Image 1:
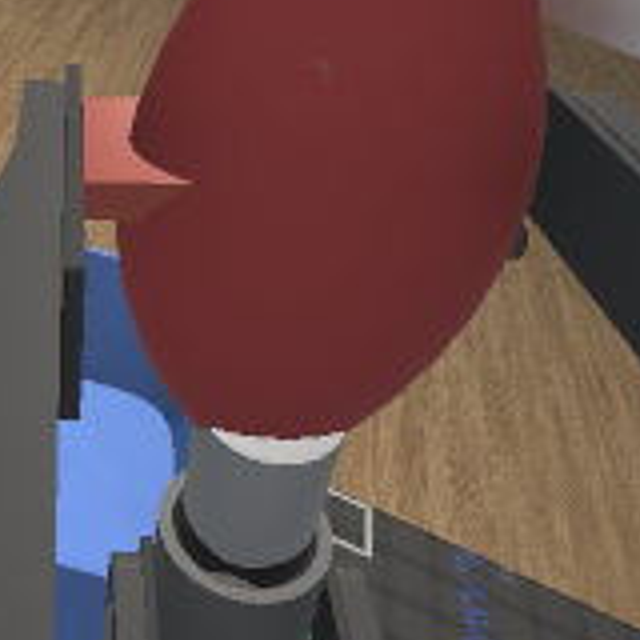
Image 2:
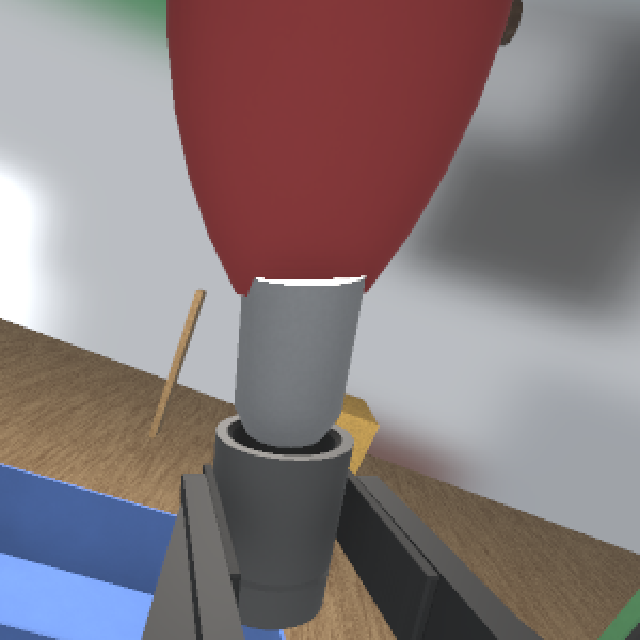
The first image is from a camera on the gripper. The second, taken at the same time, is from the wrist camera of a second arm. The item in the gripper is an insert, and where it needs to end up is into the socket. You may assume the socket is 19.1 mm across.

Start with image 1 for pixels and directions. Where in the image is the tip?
[245, 521]
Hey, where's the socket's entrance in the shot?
[244, 525]
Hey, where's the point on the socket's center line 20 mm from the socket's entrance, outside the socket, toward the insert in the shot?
[266, 429]
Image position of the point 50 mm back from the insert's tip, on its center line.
[301, 277]
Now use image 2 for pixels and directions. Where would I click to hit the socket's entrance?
[283, 433]
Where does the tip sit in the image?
[284, 429]
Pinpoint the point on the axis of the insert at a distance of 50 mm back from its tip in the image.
[326, 94]
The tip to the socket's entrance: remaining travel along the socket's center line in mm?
0.9 mm
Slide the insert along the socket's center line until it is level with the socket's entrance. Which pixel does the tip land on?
[283, 433]
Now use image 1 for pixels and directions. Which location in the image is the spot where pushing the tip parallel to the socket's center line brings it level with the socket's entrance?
[244, 525]
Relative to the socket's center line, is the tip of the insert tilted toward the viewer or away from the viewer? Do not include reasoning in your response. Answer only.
away
